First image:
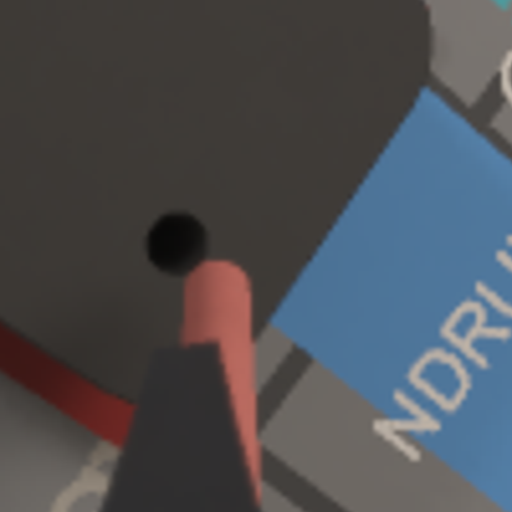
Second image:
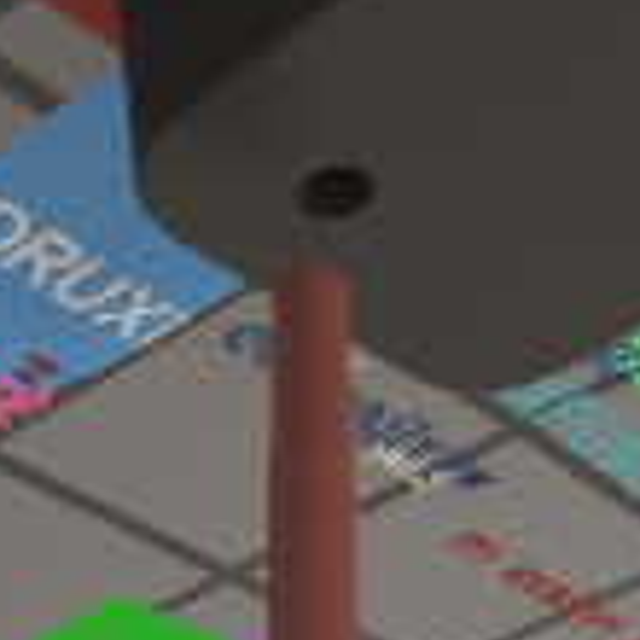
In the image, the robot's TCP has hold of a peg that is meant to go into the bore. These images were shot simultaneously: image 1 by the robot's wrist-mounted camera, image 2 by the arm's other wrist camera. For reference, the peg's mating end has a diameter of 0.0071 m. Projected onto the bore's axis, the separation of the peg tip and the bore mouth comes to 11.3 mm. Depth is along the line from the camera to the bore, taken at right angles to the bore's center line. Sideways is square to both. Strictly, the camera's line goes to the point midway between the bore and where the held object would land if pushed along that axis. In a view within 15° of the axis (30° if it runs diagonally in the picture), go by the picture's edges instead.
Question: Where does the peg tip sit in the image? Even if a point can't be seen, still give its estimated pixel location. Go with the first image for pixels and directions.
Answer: (217, 289)
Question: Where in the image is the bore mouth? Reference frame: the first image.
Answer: (177, 243)
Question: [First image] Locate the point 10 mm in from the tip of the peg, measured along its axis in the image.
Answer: (217, 320)
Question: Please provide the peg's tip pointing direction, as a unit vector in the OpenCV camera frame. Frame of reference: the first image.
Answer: [0.01, -0.28, 0.96]
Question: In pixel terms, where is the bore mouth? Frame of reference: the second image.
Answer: (335, 193)
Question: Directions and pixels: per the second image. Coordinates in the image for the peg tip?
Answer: (309, 295)
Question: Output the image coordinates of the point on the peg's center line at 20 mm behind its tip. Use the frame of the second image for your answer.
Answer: (311, 427)
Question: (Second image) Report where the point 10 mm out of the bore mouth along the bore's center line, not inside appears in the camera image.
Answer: (349, 278)
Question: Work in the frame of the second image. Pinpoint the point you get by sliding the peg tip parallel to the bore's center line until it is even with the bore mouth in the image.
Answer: (295, 199)
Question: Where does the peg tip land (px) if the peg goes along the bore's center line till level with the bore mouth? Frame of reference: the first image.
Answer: (186, 274)
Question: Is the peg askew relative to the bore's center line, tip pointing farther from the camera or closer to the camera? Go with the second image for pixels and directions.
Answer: Farther
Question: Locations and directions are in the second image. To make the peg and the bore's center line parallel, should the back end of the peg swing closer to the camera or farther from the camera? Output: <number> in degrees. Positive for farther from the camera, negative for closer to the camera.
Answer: 20
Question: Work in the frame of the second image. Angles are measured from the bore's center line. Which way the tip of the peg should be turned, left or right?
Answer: It should be turned to the left.
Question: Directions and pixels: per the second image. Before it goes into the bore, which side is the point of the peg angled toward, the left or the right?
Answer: It's angled toward the right.
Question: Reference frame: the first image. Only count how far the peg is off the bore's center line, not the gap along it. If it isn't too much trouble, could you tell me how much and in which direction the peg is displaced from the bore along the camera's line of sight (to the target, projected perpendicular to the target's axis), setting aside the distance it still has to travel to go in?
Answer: 2.6 mm away from the camera
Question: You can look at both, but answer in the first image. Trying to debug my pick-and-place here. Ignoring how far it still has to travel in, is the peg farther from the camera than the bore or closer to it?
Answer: Farther
